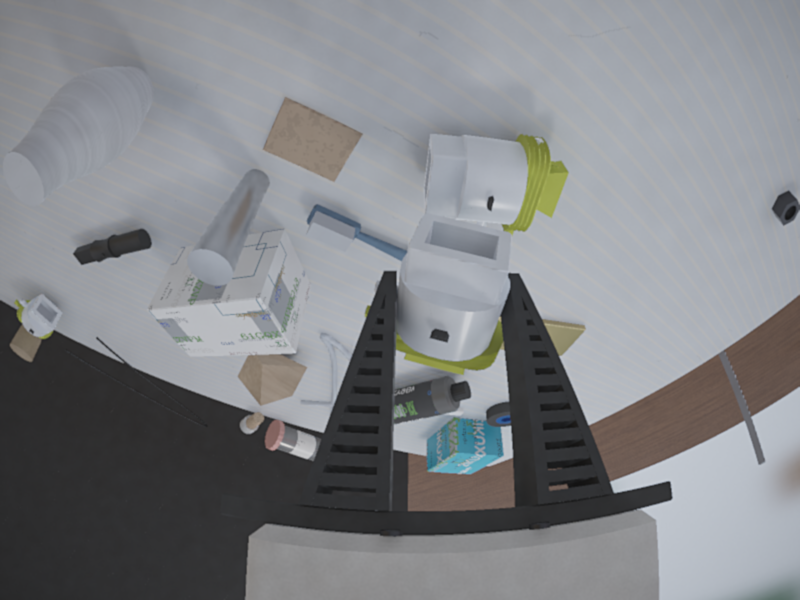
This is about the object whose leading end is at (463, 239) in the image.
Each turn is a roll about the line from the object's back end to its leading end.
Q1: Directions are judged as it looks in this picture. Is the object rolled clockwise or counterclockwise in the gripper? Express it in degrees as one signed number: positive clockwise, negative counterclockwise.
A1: 15
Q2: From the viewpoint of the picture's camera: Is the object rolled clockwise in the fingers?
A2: Yes
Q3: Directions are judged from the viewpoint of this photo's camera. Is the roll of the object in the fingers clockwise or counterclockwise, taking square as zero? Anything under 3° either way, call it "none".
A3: Clockwise
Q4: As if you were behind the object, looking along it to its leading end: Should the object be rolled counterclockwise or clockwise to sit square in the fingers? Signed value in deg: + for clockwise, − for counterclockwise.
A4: 15
